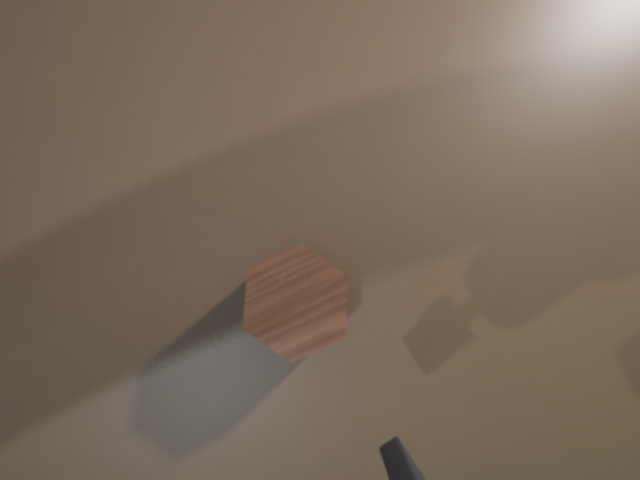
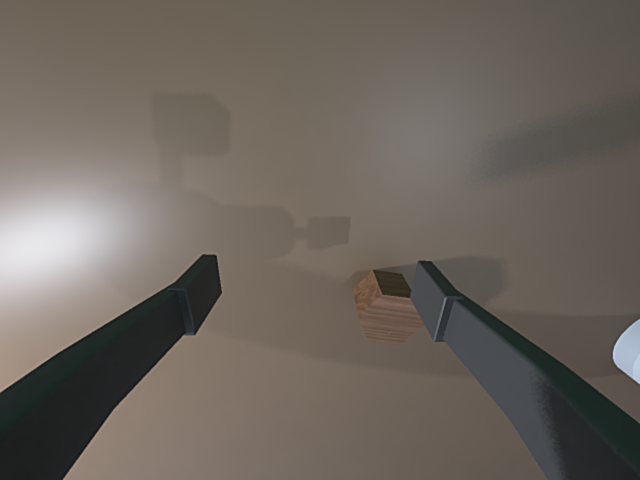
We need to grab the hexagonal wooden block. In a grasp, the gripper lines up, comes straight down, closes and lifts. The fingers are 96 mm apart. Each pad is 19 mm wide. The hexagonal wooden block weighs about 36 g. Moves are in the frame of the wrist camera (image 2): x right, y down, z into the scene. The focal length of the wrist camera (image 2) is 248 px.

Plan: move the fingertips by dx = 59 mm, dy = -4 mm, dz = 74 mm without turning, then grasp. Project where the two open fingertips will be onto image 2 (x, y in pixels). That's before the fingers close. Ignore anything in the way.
[332, 256] and [452, 259]

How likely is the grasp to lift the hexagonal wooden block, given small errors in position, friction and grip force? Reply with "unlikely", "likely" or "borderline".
unlikely

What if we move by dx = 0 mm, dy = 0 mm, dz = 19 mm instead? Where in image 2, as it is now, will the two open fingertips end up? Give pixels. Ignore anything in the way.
[233, 269] and [400, 274]

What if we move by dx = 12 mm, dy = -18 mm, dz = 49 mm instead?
[265, 238] and [403, 242]
